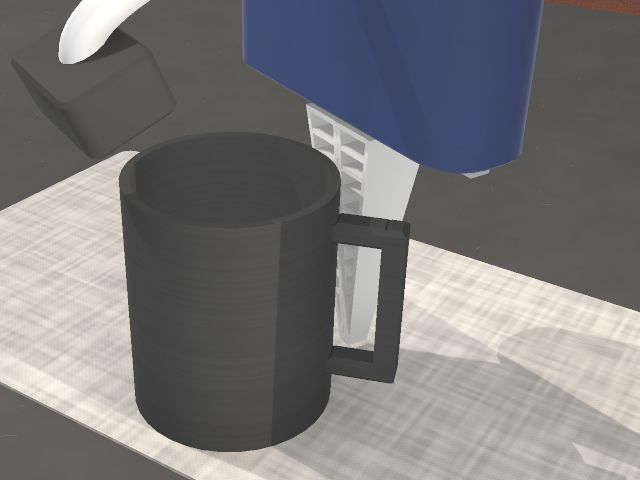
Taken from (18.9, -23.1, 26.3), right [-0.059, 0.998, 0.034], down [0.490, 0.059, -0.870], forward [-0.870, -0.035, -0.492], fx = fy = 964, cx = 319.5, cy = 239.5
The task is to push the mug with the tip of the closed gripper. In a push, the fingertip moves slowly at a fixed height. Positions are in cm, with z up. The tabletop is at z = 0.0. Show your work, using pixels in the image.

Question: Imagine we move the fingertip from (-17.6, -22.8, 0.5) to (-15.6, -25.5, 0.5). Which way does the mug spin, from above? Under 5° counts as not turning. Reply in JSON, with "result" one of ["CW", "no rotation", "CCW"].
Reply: Center of mass: (246, 304)
Path: (353, 338) to (292, 361)
The line of the push goes through the center of mass.
That leaves almost no lever to turn it.
Answer: {"result": "no rotation"}
